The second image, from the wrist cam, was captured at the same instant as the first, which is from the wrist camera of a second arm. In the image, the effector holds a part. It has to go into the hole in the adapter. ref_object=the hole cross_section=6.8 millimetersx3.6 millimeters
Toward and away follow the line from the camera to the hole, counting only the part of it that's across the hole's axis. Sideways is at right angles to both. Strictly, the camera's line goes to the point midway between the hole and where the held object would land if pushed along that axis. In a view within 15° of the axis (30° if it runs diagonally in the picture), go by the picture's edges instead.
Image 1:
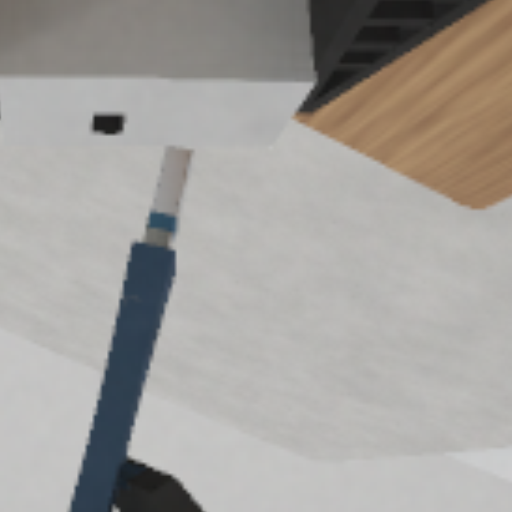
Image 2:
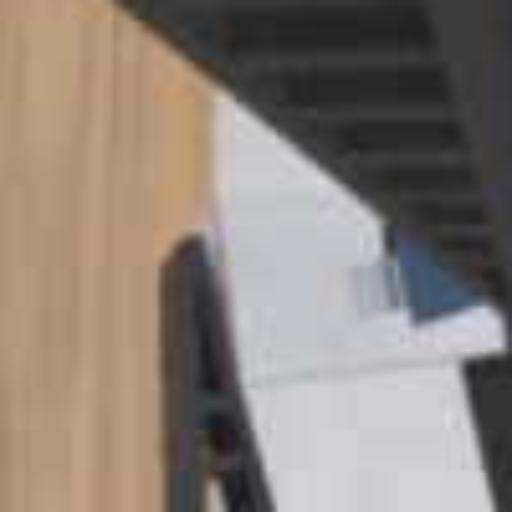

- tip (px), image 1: (179, 156)
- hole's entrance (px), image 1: (108, 123)
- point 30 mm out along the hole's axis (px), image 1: (111, 388)
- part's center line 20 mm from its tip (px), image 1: (135, 336)
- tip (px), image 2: (359, 294)
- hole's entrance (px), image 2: (397, 248)
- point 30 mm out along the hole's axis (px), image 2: (497, 195)
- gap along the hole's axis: 6 mm
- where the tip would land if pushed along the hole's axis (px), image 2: (345, 301)
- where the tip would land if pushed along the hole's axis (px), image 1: (178, 107)

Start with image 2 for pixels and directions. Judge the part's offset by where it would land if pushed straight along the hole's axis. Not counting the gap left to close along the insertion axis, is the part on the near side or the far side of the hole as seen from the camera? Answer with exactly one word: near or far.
near

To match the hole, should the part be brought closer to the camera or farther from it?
Farther

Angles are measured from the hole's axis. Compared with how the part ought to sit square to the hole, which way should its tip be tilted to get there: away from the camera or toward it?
Away from the camera

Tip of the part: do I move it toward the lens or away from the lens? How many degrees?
Away from the lens, 14°

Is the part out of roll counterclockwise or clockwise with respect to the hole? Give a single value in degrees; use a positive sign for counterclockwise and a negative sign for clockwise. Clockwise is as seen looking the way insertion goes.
8

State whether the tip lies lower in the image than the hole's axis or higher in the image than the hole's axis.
lower

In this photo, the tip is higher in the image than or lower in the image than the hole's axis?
lower
